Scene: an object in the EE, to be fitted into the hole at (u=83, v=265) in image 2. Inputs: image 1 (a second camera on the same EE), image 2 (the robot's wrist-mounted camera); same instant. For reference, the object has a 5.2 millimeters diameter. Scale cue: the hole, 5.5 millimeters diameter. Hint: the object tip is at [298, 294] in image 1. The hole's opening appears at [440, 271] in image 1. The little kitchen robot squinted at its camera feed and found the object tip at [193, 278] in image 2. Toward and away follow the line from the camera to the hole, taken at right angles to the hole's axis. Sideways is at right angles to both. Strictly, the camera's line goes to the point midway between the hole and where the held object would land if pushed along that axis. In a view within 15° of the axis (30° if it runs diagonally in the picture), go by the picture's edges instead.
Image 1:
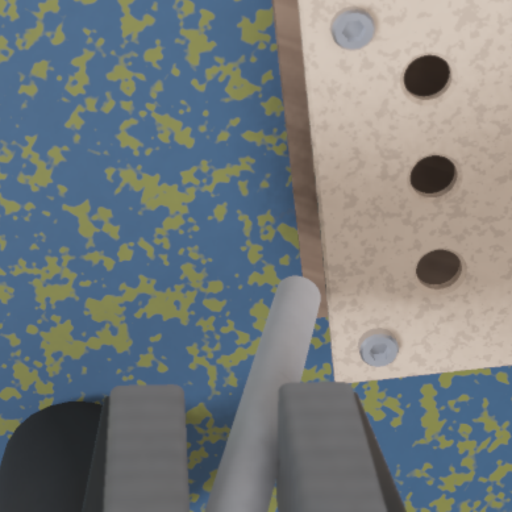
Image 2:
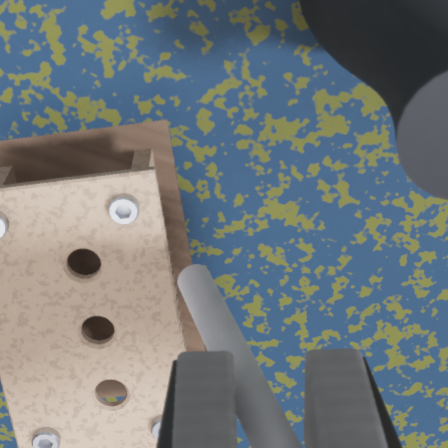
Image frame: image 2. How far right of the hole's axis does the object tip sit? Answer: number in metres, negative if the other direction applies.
0.017

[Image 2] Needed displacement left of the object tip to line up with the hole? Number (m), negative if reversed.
0.017

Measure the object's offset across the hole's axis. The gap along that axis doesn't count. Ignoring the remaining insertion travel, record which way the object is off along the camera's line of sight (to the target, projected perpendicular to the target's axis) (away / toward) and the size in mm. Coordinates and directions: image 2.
Toward, 3 mm
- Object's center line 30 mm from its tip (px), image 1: [246, 476]
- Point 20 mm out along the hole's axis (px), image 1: [491, 380]
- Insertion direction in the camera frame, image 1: [0.00, -0.31, 0.95]
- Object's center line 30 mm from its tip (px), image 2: [261, 416]
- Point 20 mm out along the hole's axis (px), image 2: [60, 348]
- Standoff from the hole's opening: 0.004 m
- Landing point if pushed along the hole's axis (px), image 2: [193, 263]
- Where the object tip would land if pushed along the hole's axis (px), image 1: [294, 274]
